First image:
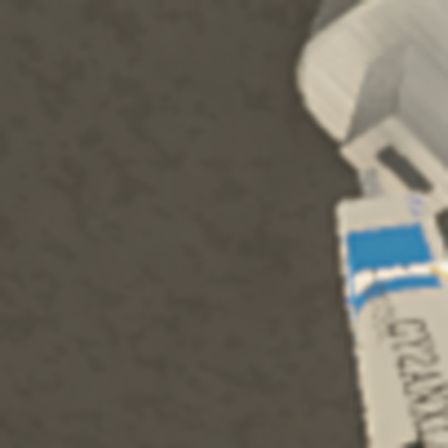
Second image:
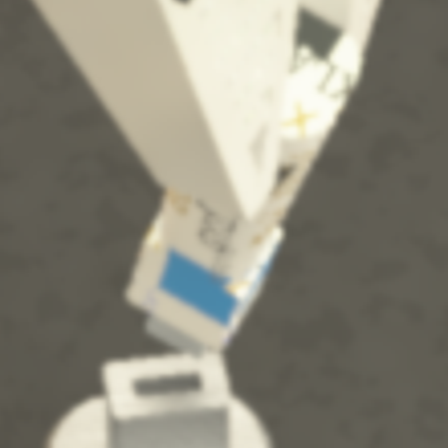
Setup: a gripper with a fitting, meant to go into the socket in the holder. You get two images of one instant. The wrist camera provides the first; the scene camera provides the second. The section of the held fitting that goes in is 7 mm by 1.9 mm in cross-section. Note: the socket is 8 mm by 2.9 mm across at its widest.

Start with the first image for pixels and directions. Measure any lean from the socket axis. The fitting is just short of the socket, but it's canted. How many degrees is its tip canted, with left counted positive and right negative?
+11°
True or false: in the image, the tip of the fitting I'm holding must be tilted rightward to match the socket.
True
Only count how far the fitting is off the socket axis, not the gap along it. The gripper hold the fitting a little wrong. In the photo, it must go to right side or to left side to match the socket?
Right side
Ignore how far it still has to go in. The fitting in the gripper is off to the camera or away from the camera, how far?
Away from the camera, 2 mm.
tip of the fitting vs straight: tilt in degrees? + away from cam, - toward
+21°
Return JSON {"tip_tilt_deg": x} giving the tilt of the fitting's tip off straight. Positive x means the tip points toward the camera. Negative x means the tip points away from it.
{"tip_tilt_deg": -21}
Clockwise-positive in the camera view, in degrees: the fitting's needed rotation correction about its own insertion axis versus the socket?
-37°
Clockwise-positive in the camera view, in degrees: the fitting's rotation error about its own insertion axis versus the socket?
37°
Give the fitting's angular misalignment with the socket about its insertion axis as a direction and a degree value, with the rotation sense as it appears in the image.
clockwise 37 deg
